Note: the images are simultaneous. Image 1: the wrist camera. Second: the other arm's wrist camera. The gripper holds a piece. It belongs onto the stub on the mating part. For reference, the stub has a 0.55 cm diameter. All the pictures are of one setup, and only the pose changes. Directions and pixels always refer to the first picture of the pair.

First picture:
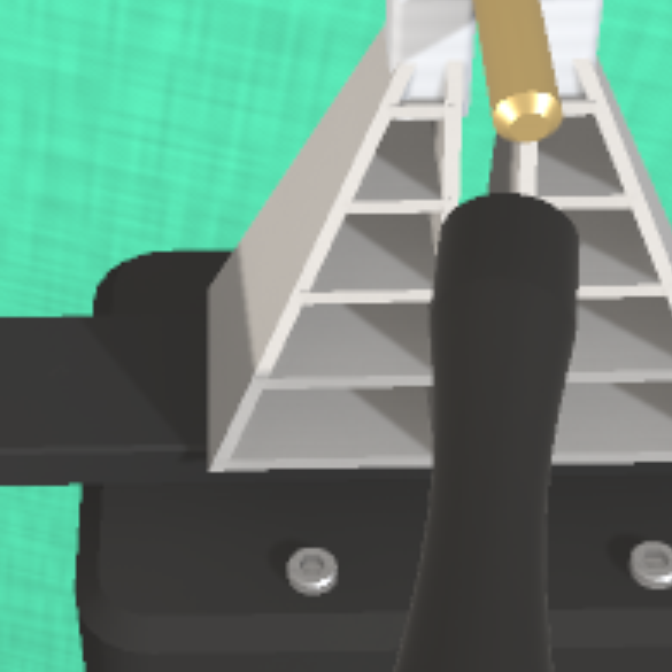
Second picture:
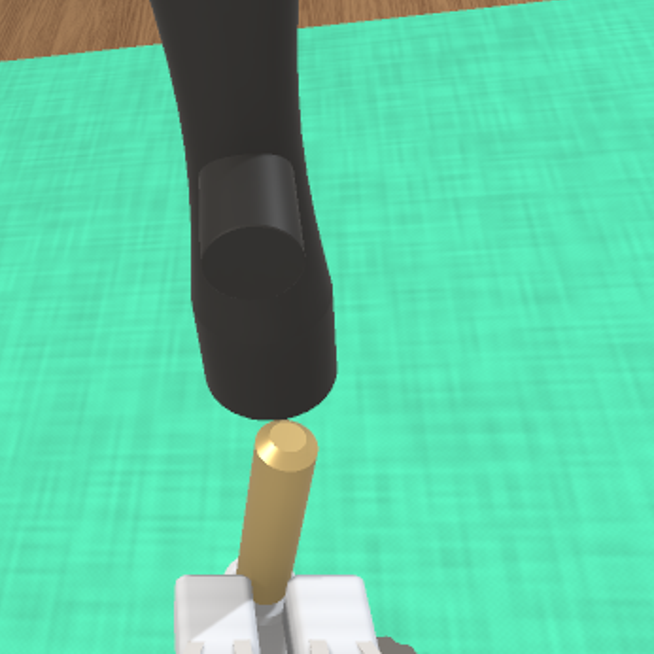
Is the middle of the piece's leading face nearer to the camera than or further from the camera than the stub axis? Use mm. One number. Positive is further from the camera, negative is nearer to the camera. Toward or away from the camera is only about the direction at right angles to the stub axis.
1
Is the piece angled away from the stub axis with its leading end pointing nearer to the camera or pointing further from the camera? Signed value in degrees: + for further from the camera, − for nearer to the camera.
2.9
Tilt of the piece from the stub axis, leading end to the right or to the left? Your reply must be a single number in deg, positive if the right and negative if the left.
9.6
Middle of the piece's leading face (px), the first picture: (509,239)
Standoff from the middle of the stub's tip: 11 mm

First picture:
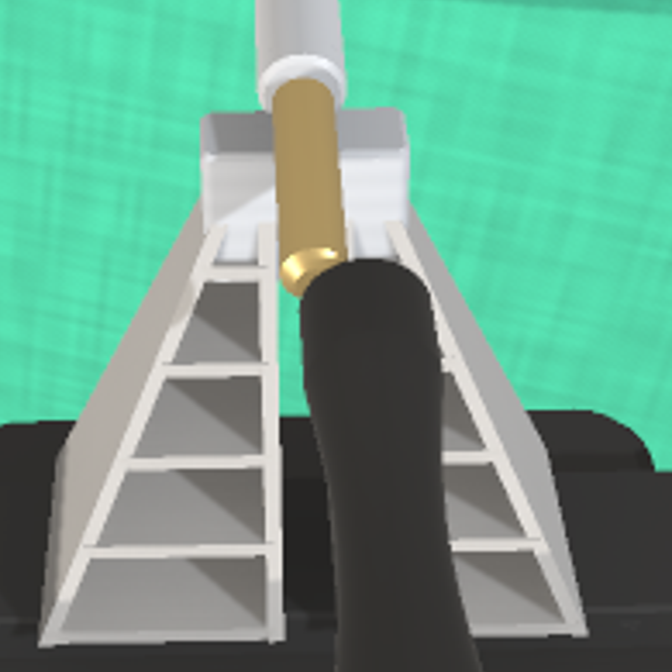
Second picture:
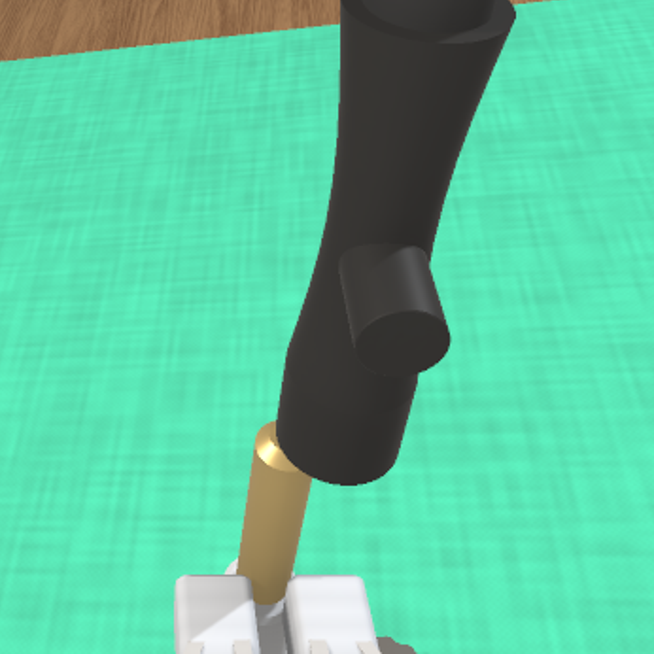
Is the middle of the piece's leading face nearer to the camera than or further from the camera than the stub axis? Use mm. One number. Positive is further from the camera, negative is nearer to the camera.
1
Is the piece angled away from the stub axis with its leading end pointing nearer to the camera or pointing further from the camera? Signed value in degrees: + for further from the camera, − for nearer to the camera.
3.2
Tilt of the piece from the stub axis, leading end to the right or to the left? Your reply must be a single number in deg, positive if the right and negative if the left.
-0.6
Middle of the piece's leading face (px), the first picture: (365,307)
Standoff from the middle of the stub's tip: 2 mm

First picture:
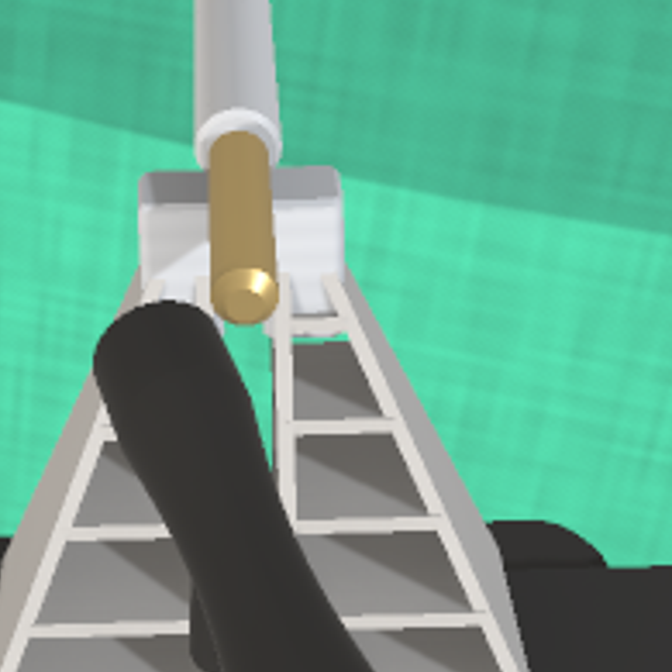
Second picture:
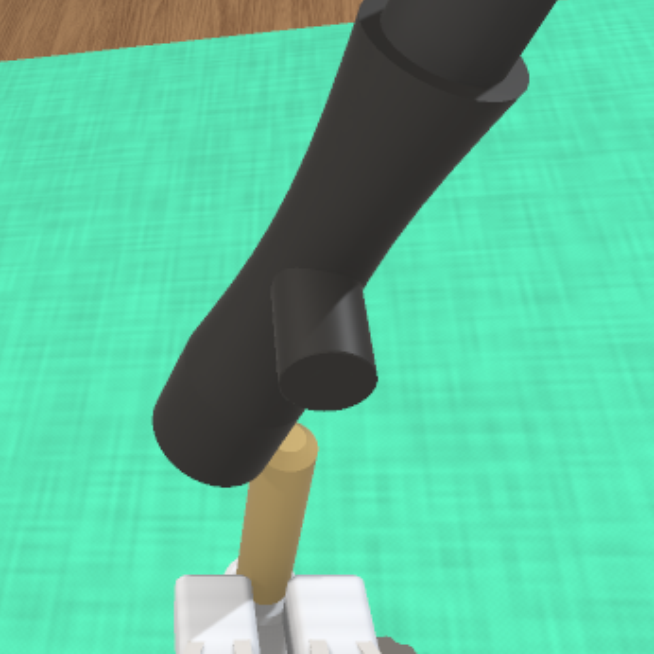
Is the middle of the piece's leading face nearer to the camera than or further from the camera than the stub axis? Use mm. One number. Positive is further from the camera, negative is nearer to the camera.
2
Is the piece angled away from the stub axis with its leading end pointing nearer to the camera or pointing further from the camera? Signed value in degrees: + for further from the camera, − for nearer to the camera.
-2.4
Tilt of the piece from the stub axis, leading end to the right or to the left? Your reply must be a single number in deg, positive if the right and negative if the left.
-15.7
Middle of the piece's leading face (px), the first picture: (156,352)
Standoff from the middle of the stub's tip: 3 mm

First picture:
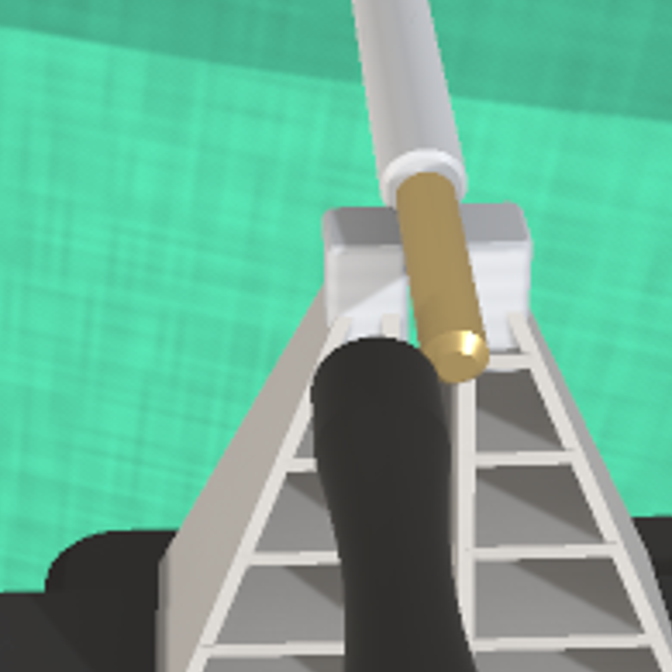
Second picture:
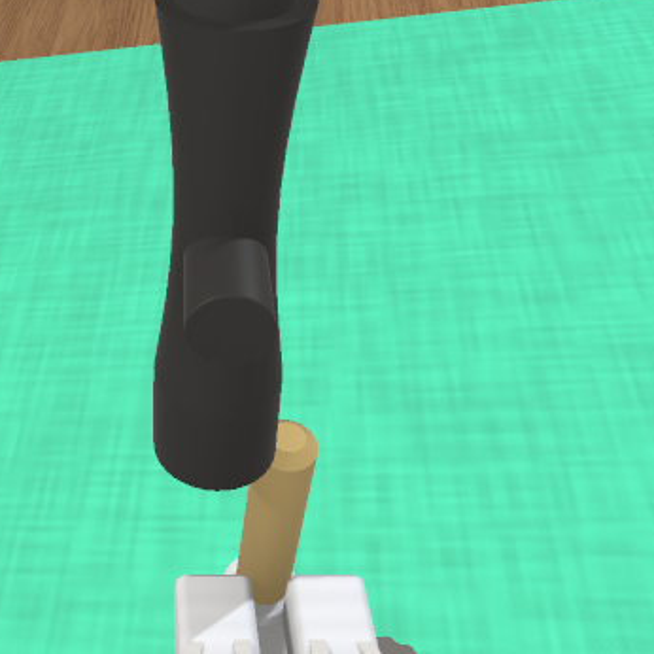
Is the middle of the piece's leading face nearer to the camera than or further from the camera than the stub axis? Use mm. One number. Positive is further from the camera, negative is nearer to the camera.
0
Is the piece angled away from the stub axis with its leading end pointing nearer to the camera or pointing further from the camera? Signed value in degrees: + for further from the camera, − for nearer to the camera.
7.2
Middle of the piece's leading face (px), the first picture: (374,389)
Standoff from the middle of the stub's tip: 1 mm

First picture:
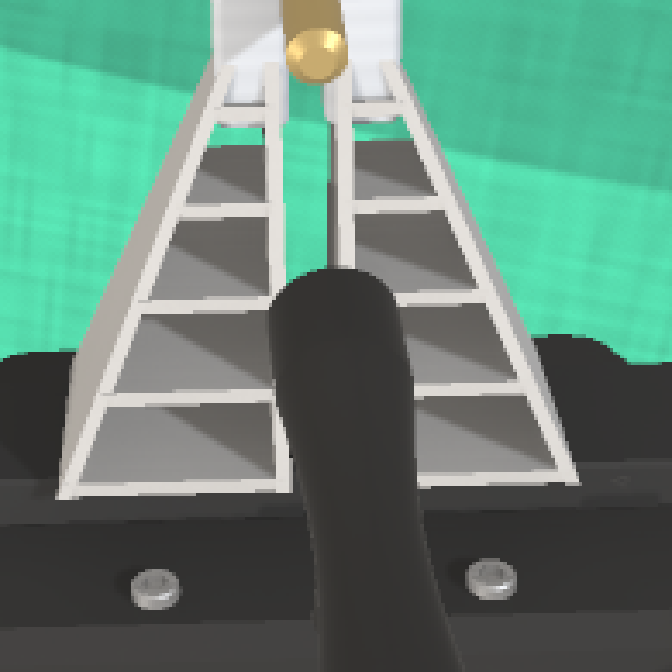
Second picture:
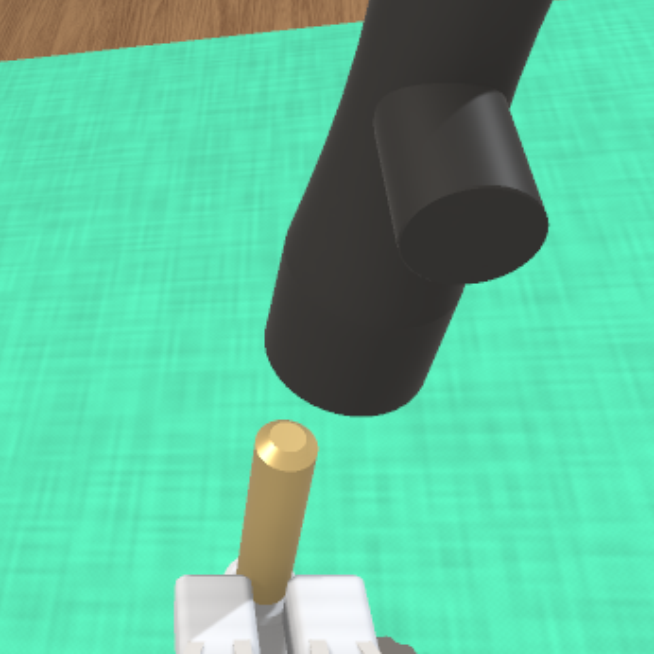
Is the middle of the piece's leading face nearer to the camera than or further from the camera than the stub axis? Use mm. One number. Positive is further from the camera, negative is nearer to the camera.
11
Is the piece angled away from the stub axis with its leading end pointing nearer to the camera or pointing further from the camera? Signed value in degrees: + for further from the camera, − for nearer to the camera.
-4.7
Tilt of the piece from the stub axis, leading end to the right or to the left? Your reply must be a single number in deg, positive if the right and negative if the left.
-1.6
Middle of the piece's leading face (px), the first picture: (332,317)
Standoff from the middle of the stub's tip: 24 mm

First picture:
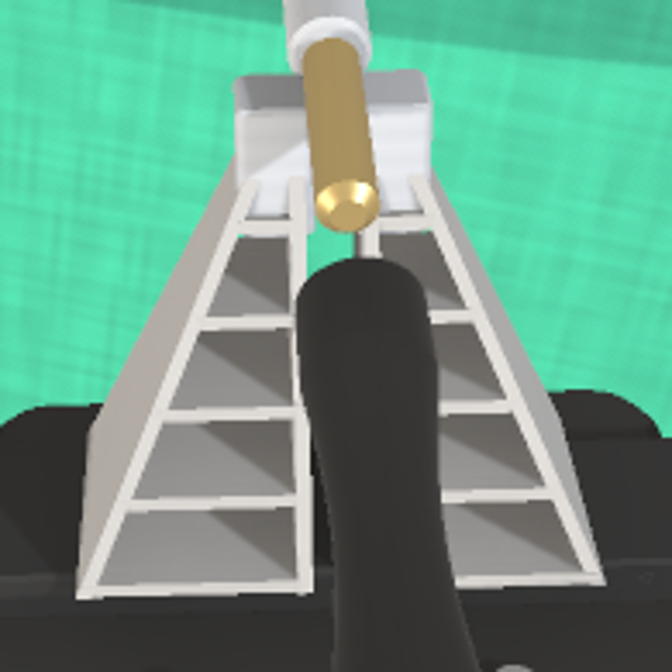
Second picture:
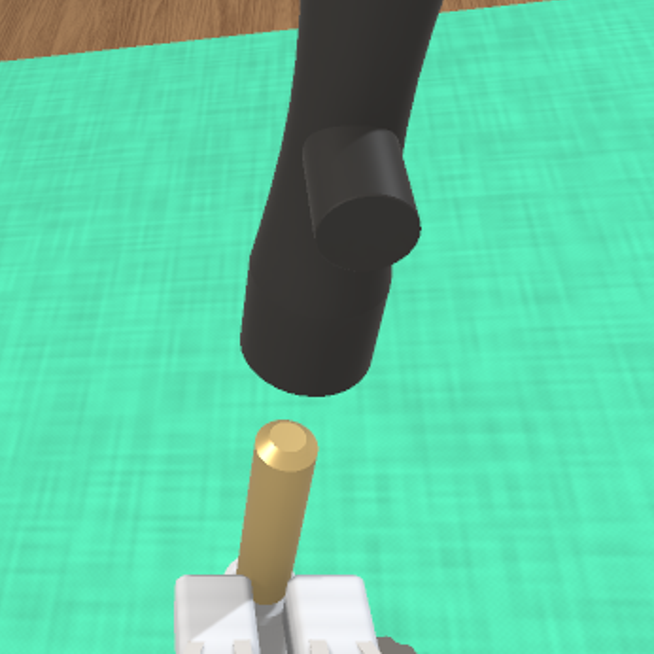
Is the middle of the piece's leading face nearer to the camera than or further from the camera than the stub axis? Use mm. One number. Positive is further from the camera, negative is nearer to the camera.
0
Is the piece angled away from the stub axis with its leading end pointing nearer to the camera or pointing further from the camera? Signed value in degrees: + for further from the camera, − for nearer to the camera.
-0.1
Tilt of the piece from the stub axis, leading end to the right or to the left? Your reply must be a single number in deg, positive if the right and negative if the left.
-0.2
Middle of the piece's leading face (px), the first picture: (360,306)
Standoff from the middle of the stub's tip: 12 mm
